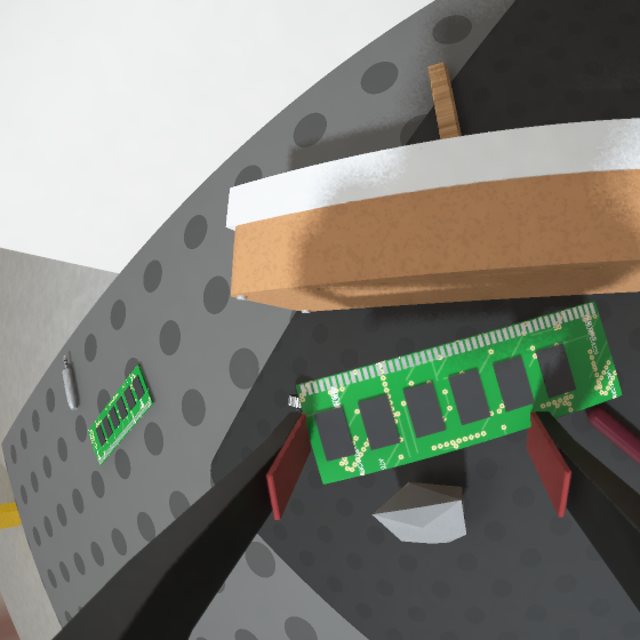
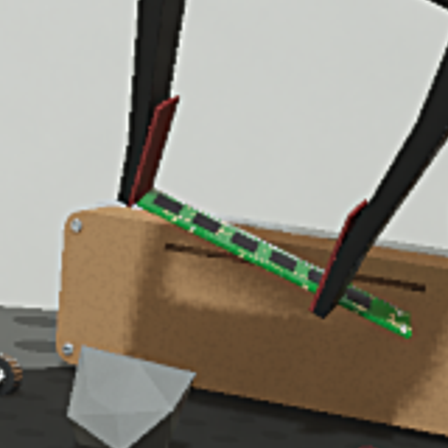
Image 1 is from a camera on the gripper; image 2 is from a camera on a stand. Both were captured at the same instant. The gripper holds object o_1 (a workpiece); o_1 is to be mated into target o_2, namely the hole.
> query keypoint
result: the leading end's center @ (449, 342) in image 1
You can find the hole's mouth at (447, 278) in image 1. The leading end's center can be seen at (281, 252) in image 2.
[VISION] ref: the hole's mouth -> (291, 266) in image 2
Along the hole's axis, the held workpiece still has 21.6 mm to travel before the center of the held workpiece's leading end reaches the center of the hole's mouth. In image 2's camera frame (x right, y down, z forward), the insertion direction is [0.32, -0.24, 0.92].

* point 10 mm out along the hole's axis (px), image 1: (448, 308)
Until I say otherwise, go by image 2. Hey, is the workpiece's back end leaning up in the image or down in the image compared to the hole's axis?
down
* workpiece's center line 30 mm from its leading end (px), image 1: (476, 437)
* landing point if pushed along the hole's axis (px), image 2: (300, 246)
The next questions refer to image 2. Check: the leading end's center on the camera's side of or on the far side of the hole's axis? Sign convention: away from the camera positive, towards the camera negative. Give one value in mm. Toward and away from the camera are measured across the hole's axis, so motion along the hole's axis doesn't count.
-5.7
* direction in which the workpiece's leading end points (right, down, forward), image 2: [0.07, -0.34, 0.94]
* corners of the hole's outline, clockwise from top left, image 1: (319, 288), (596, 267), (596, 268), (323, 289)
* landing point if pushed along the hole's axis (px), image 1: (448, 272)
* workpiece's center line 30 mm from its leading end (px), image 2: (275, 270)
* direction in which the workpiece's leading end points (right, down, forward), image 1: [-0.27, -0.95, 0.13]
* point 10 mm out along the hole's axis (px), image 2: (283, 270)
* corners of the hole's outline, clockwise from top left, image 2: (168, 243), (422, 284), (420, 291), (168, 250)
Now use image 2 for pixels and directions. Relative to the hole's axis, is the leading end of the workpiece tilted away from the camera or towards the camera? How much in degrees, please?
away, 11.9°
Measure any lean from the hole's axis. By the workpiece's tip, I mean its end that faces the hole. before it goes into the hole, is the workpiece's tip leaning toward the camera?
no
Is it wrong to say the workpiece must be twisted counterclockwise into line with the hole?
No
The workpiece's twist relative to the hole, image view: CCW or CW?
CW
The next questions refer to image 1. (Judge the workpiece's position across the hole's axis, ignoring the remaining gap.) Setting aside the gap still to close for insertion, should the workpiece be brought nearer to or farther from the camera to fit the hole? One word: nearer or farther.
farther
